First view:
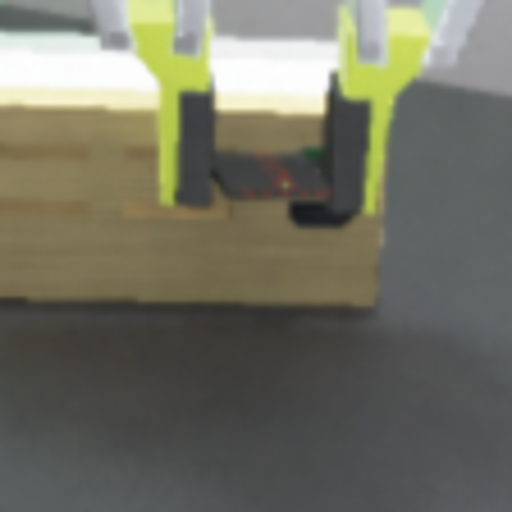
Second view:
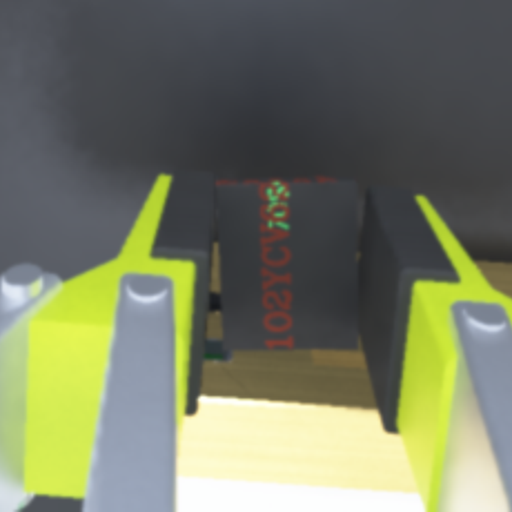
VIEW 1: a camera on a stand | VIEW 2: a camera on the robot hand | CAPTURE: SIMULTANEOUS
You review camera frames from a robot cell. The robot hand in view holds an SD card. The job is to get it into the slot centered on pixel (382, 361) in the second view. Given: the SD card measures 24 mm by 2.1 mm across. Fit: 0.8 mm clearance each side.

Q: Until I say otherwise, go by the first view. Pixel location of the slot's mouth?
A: [179, 155]
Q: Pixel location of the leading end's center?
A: [253, 156]
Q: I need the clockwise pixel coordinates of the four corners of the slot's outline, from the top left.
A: [125, 146], [234, 148], [234, 164], [124, 161]
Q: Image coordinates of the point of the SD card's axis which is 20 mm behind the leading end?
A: [268, 179]
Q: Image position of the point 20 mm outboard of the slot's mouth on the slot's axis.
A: [183, 181]
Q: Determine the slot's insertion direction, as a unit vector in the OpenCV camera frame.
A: [-0.07, -0.51, 0.86]
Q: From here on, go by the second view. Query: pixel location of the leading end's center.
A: [290, 346]
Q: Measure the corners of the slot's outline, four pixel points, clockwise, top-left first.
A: [311, 349], [449, 359], [456, 374], [313, 364]
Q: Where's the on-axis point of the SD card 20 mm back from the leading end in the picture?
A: [287, 244]
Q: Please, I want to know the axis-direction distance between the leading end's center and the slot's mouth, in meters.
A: 0.0024
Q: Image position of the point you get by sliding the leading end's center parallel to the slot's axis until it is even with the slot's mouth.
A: [289, 358]
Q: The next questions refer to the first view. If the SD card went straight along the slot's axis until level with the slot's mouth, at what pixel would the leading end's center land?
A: [253, 153]
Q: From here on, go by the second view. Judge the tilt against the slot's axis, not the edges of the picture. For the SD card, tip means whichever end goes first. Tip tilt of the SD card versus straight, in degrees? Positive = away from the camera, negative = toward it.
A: +4°
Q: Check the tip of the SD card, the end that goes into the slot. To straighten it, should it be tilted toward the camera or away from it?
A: Toward the camera
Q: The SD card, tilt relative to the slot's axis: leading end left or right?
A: Right
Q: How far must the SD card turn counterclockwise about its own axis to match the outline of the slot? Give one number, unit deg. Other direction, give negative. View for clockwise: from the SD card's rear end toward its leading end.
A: +1
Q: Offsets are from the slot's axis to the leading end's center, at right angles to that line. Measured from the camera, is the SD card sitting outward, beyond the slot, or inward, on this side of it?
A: Inward
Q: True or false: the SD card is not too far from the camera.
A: True
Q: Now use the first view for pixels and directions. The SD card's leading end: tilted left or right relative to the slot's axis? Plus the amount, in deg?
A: 7° left
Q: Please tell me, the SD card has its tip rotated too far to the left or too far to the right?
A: Too far to the left.
